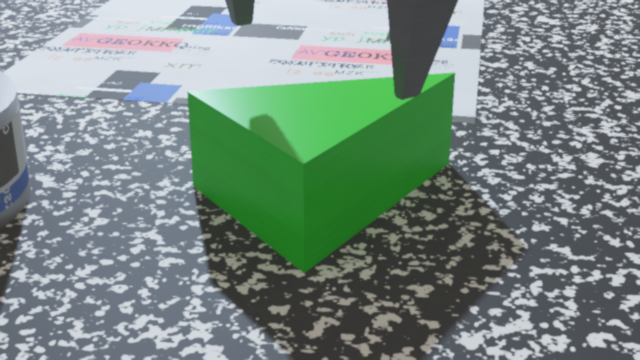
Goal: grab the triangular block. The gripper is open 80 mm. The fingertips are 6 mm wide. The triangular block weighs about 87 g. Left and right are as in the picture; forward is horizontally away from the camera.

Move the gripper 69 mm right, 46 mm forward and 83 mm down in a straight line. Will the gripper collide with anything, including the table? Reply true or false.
true
